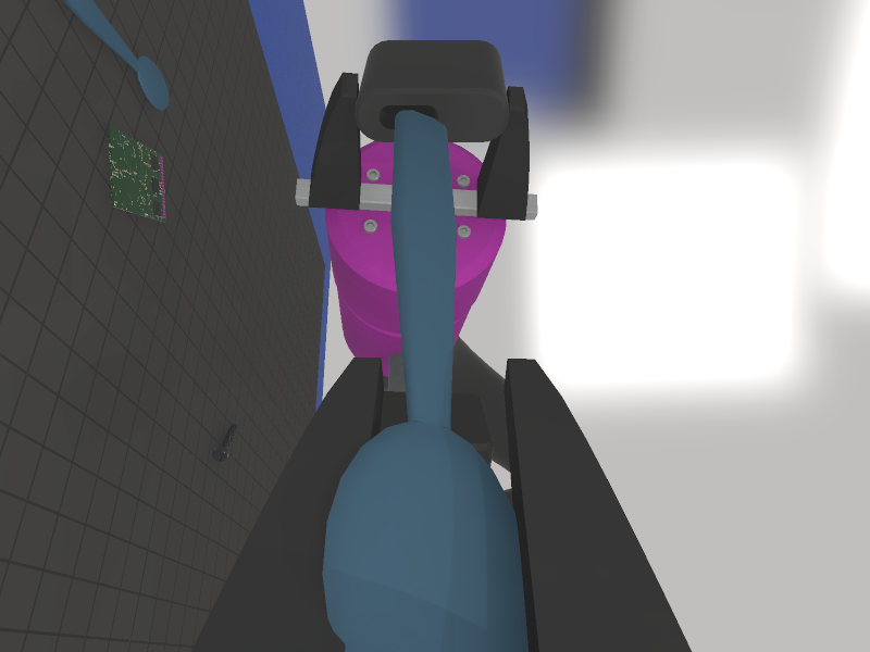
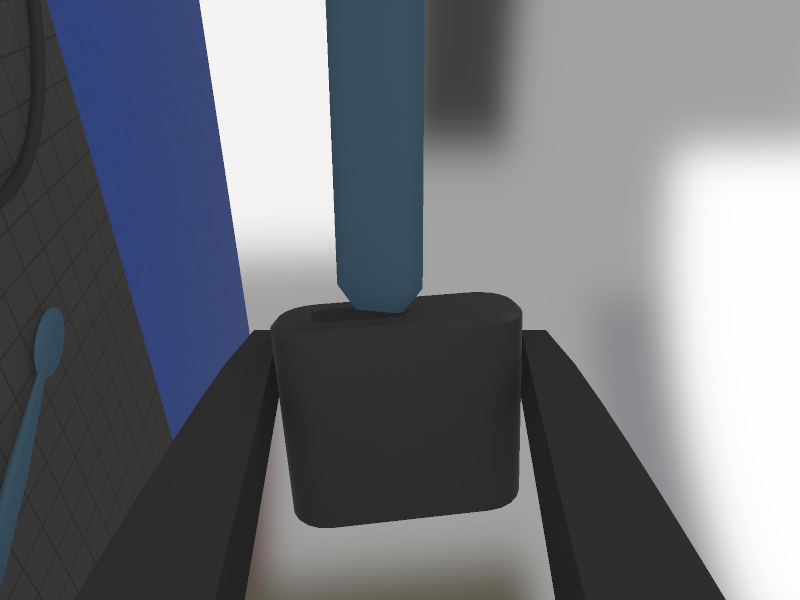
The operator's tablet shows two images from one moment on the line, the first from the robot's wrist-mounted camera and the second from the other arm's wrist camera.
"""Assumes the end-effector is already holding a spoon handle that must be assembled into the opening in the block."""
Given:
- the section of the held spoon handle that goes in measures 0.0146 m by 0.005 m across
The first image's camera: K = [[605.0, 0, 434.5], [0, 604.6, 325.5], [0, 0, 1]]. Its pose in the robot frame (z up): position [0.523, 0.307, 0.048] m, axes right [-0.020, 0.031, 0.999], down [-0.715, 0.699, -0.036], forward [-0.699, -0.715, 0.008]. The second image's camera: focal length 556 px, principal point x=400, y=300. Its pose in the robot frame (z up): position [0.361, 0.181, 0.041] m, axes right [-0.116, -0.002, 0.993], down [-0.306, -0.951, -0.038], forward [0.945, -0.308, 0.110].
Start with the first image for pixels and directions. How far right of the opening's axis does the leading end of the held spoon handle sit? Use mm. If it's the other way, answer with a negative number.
3.4

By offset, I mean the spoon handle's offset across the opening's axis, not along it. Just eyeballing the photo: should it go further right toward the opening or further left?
It should go further left.

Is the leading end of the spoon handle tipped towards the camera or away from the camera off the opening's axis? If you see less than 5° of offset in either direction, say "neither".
neither

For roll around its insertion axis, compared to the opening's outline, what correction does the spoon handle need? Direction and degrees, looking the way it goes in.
Counterclockwise 23°

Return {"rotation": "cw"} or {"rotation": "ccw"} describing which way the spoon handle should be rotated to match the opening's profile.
{"rotation": "ccw"}

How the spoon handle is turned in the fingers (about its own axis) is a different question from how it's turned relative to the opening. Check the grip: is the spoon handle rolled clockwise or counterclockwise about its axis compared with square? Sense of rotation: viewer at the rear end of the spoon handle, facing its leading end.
Clockwise
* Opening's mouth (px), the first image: x=408, y=117
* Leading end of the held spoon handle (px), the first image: x=421, y=119
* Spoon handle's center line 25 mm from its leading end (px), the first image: x=422, y=165
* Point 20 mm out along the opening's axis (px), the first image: x=404, y=153
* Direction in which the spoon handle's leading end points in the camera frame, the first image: [-0.03, -0.69, 0.72]
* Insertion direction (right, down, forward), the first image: [0.02, -0.70, 0.71]
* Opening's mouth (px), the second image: x=359, y=313
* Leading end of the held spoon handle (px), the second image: x=379, y=308
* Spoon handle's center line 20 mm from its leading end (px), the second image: x=377, y=187
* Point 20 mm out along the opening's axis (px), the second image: x=349, y=192
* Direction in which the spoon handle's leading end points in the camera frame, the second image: [0.01, 0.95, 0.30]
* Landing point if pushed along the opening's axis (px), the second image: x=379, y=311
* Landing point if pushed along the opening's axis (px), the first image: x=421, y=118
